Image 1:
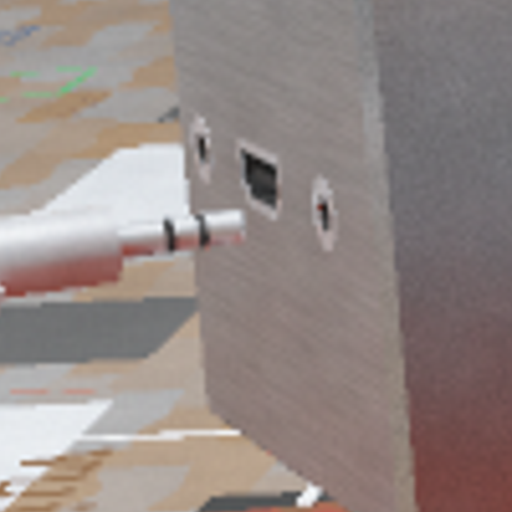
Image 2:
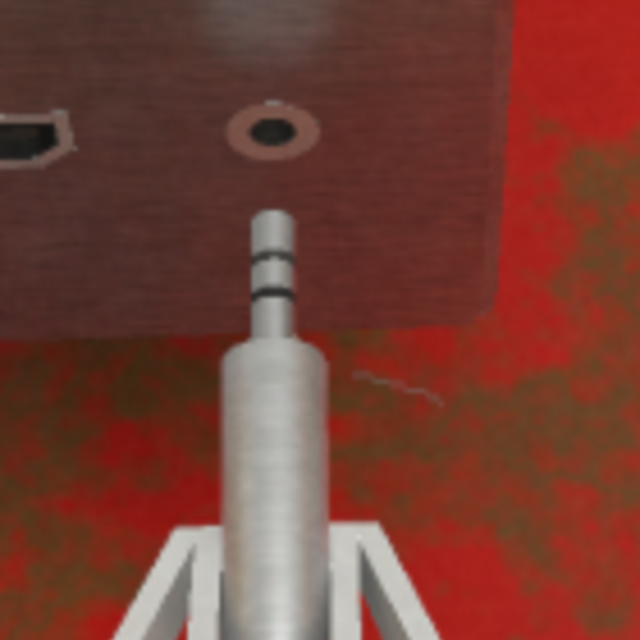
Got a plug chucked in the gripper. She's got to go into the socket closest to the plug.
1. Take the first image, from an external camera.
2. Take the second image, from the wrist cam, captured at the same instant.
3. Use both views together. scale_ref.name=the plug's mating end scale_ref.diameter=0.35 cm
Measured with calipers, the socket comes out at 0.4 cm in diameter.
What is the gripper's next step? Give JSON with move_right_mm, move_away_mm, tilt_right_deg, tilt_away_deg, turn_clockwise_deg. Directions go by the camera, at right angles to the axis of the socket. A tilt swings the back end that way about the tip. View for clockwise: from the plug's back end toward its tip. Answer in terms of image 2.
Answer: {"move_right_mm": 0.0, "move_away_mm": 0.0, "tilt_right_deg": 0, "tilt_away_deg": 0, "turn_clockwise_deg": 0}
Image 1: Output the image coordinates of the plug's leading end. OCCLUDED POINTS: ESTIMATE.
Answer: (243, 225)
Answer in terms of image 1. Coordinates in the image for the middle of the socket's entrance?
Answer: (324, 214)
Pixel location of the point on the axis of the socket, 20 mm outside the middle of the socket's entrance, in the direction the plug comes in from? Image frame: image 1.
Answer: (137, 239)
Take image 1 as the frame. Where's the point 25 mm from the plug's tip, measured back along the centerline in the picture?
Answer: (6, 257)
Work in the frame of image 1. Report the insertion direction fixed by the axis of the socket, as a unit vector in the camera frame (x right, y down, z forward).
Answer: [0.94, -0.13, 0.30]
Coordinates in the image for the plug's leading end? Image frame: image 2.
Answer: (272, 217)
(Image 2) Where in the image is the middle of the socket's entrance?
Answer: (272, 131)
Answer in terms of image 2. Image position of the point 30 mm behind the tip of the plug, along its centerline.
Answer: (275, 548)
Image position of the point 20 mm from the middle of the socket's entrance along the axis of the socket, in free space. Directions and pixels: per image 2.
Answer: (274, 335)
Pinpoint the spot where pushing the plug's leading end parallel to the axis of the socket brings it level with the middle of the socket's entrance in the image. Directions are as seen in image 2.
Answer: (272, 131)
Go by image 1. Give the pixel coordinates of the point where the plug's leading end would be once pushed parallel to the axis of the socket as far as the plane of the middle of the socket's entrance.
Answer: (324, 214)
